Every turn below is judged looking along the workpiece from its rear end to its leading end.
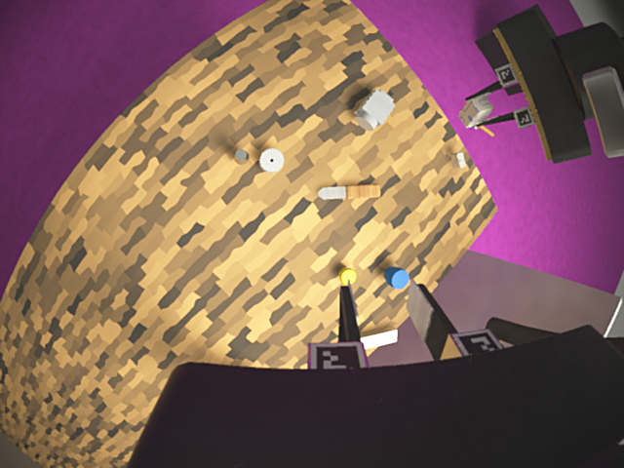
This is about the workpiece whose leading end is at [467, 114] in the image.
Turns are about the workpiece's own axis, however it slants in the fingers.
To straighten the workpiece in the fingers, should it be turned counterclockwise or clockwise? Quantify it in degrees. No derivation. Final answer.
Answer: 18.5° counterclockwise
